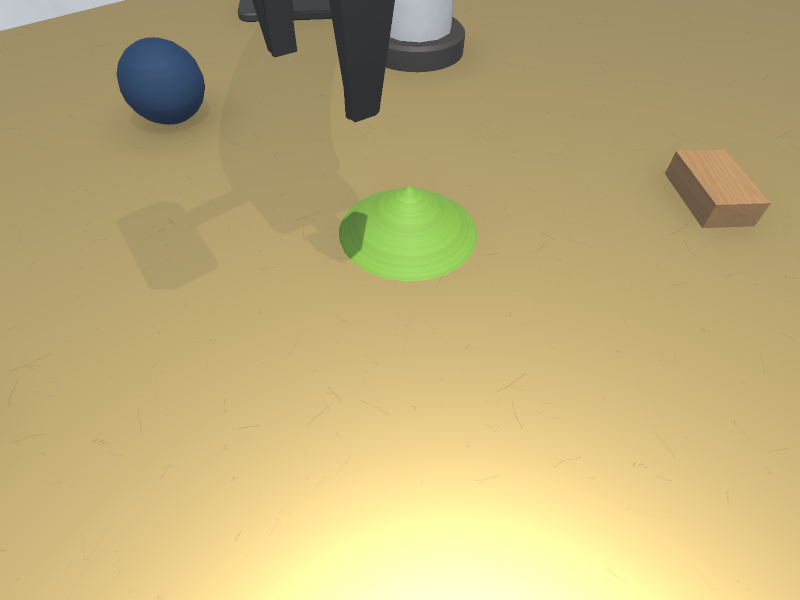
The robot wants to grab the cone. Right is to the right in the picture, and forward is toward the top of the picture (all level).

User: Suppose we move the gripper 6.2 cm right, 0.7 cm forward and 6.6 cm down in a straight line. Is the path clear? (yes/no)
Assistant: yes
